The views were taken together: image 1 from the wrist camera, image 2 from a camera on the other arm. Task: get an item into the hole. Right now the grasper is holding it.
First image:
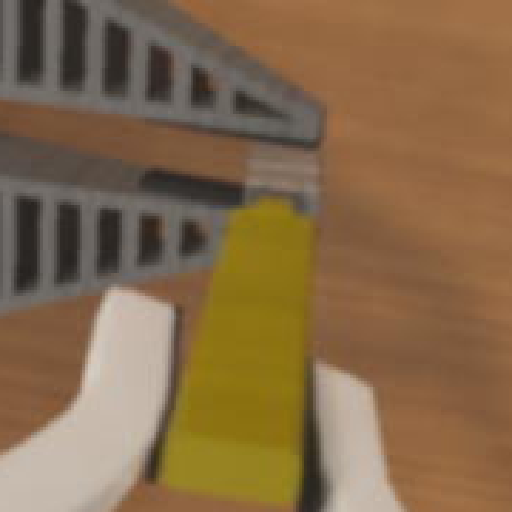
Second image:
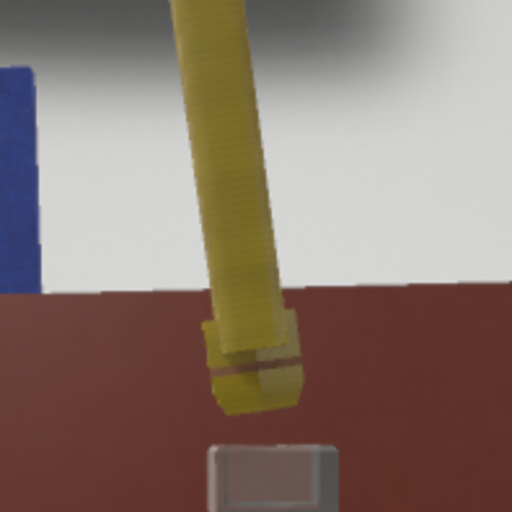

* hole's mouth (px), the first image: [281, 216]
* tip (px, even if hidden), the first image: [274, 218]
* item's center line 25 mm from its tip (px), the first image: [264, 276]
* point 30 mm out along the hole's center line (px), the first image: [277, 313]
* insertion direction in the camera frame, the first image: [0.06, -0.32, 0.94]
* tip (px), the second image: [260, 410]
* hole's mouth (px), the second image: [269, 445]
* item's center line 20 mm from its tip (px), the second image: [229, 180]
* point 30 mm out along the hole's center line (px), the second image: [268, 104]
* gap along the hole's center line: 3.2 mm
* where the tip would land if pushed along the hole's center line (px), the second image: [260, 446]
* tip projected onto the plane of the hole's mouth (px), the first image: [274, 209]
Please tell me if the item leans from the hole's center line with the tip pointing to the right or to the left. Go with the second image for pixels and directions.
right
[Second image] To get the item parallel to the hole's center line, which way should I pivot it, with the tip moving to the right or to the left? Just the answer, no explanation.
left
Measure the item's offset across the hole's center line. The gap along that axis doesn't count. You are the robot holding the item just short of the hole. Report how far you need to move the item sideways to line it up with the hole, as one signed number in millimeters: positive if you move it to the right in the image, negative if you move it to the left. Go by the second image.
+0.9 mm
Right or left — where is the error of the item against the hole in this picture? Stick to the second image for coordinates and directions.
Left
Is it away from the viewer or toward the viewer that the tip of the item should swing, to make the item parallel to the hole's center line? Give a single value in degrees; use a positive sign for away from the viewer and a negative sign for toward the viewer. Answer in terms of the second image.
-3
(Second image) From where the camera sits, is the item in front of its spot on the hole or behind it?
in front
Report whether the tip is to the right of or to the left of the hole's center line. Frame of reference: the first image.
left
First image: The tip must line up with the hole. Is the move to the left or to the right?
right
